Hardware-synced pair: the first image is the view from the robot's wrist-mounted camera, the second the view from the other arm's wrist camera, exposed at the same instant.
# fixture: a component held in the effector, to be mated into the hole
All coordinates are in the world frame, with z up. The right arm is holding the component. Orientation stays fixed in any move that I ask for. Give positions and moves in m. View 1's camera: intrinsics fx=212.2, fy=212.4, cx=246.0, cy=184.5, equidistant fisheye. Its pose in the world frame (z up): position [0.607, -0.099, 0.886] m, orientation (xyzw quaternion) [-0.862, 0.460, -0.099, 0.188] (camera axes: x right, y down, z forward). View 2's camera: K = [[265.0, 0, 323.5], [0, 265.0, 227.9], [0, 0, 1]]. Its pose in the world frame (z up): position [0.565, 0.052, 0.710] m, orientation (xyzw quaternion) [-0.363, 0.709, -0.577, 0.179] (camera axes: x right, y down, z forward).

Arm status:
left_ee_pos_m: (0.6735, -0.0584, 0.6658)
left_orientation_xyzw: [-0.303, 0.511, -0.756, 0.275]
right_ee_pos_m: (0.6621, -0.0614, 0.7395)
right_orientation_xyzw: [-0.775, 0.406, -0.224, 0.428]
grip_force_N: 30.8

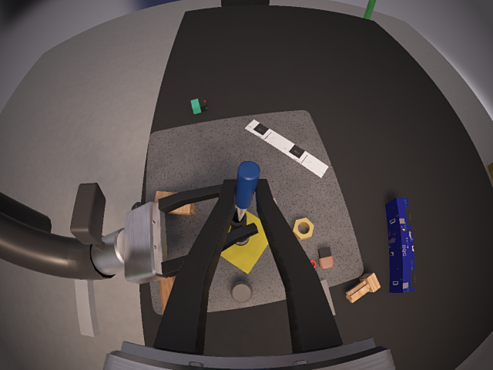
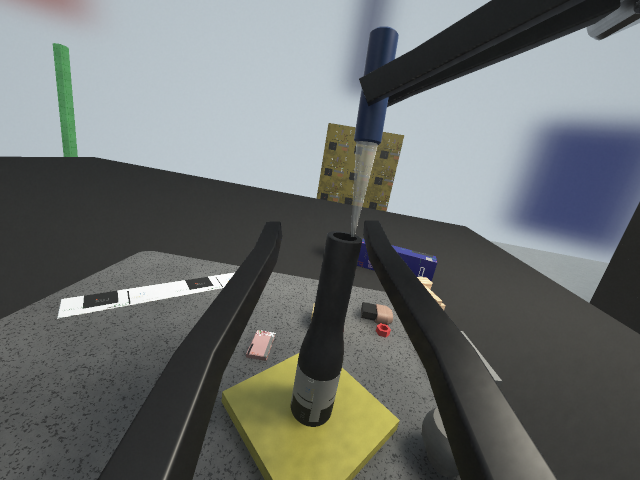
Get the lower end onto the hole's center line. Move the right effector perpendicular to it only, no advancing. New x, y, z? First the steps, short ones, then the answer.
Now at (0.6621, -0.0614, 0.7395)
Move by (0.0020, 0.0041, 0.0000)
x: 0.6621 + 0.0020 = 0.6641
y: -0.0614 + 0.0041 = -0.0573
z: 0.7395 + 0.0000 = 0.7395
So: (0.6641, -0.0573, 0.7395)
